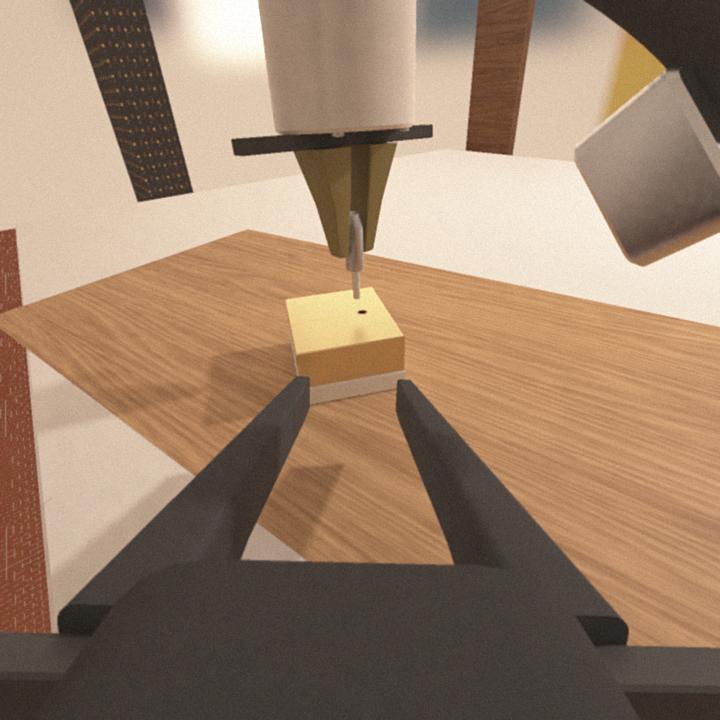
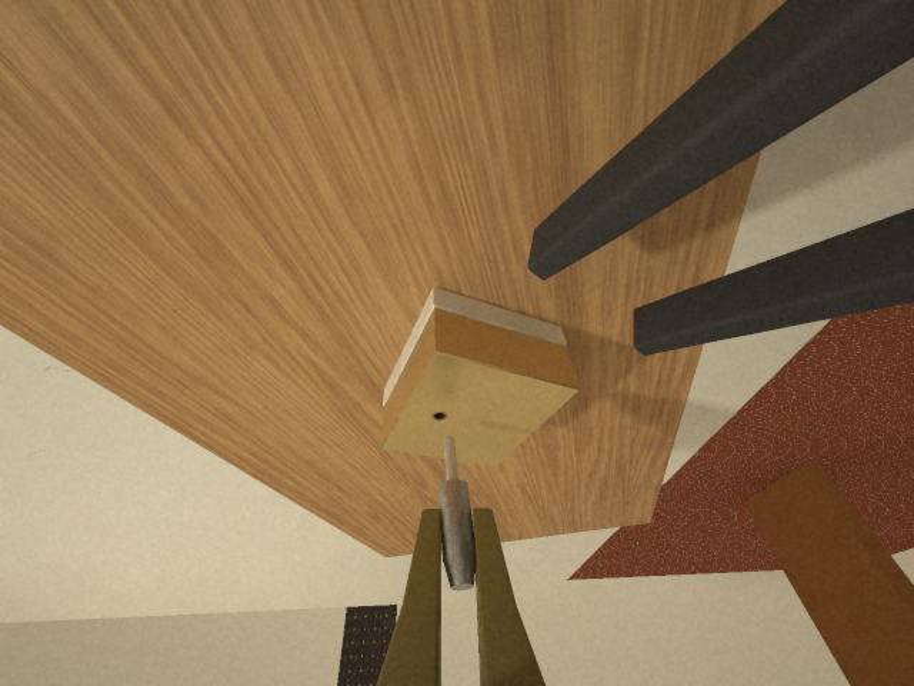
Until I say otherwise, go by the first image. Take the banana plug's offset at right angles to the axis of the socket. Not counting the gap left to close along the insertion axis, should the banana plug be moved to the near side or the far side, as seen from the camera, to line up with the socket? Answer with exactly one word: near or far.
far
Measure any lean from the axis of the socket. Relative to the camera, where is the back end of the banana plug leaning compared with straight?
Toward the camera
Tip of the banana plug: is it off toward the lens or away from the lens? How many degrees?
Away from the lens, 4°
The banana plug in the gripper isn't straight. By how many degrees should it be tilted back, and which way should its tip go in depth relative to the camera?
4°, tip toward the camera
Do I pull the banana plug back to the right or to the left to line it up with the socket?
right
